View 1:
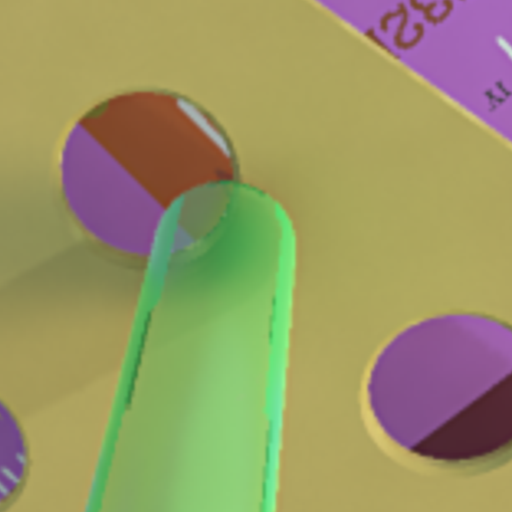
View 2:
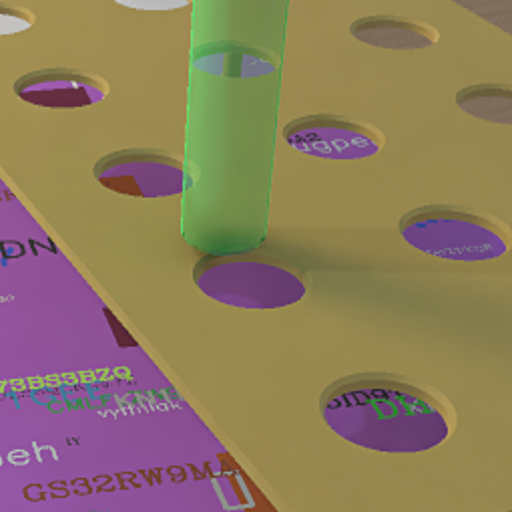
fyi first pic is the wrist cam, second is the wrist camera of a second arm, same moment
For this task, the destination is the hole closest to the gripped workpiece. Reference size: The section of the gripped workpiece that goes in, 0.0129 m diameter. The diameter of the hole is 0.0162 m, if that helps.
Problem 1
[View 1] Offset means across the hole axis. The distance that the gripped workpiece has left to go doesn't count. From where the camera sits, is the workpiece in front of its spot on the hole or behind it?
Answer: behind

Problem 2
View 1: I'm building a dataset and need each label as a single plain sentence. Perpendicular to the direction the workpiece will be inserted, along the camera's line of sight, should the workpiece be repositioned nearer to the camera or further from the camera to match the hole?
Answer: It should be repositioned nearer to the camera.

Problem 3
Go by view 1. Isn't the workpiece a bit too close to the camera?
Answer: No

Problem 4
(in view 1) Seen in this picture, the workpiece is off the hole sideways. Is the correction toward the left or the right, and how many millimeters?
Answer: Toward the left, 8.8 mm

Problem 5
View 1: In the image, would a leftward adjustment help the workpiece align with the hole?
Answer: Yes
